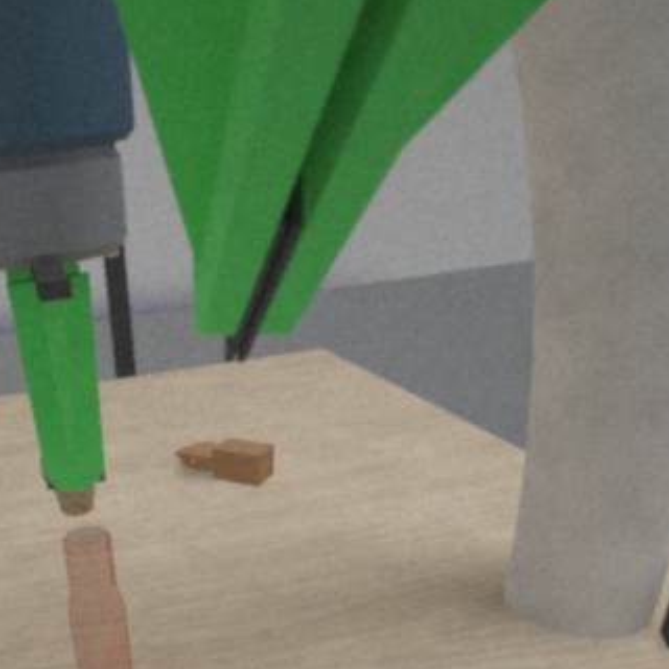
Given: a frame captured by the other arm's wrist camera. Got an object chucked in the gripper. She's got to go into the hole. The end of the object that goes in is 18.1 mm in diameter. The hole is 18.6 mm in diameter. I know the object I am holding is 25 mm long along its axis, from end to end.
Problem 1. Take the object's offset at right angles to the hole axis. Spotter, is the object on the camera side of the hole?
No
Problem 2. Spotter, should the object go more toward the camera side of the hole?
Yes
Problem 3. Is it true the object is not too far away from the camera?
No
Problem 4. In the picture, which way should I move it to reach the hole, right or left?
right
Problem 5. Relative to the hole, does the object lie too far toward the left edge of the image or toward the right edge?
It lies too far toward the left edge.
